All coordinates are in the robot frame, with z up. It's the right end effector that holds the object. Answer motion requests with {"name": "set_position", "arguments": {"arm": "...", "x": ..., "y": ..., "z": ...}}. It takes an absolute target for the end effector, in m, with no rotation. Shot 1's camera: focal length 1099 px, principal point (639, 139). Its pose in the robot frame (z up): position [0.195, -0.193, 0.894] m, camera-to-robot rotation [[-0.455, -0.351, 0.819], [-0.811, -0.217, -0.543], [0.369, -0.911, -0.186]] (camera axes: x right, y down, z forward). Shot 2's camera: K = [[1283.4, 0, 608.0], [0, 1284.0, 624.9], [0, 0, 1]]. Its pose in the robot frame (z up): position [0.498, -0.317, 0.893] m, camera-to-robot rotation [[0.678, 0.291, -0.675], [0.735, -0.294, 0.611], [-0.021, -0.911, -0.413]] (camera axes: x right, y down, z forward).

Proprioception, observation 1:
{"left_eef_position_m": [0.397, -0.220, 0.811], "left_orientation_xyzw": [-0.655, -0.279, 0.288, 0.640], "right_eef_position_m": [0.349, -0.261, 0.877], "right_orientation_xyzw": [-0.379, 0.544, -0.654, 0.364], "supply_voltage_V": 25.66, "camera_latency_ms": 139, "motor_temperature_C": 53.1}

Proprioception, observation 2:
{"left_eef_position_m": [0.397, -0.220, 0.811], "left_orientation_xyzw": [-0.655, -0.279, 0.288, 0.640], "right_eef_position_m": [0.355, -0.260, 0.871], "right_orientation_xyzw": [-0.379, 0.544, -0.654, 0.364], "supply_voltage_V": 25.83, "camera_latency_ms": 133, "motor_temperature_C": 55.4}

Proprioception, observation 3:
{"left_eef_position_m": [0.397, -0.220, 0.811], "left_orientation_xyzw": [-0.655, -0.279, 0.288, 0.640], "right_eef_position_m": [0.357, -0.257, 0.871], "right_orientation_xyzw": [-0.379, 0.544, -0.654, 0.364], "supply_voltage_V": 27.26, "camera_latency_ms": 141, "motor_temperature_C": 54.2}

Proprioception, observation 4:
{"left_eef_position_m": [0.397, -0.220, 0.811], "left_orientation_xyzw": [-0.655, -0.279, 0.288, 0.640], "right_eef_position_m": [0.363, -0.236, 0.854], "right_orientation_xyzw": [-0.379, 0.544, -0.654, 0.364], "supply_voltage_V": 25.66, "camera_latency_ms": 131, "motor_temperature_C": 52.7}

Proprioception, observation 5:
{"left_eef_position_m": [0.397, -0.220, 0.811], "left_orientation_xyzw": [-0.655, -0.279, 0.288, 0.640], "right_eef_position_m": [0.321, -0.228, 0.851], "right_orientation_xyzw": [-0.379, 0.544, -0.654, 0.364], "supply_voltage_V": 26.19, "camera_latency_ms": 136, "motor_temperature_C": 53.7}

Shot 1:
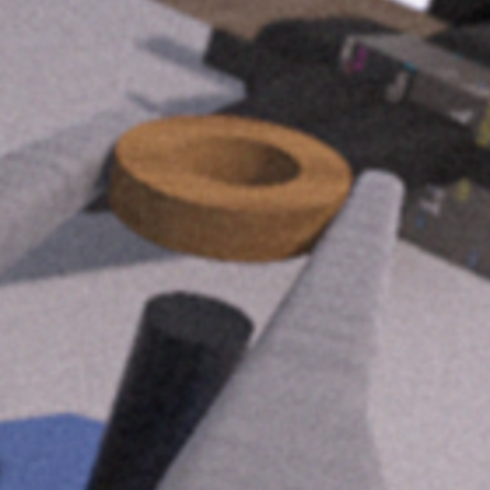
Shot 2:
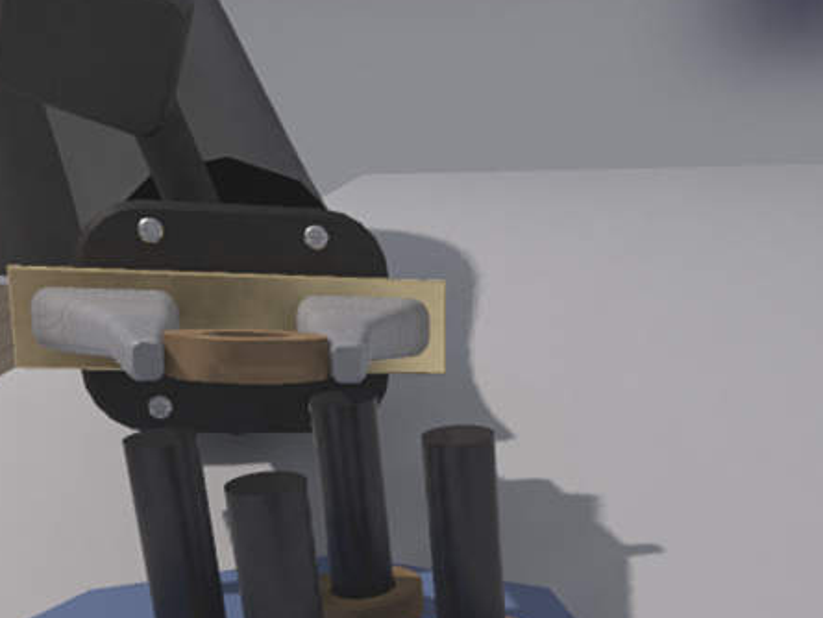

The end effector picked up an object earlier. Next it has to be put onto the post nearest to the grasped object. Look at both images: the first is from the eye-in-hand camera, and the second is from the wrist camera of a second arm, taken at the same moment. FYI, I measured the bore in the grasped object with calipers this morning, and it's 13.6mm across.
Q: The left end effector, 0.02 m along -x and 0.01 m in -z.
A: {"name": "set_position", "arguments": {"arm": "left", "x": 0.377, "y": -0.220, "z": 0.801}}

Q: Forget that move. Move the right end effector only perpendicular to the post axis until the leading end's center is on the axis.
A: {"name": "set_position", "arguments": {"arm": "right", "x": 0.326, "y": -0.230, "z": 0.851}}

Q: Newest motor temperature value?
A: 53.7 C

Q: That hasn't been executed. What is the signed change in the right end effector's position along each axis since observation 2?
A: [-0.034, 0.032, -0.020]
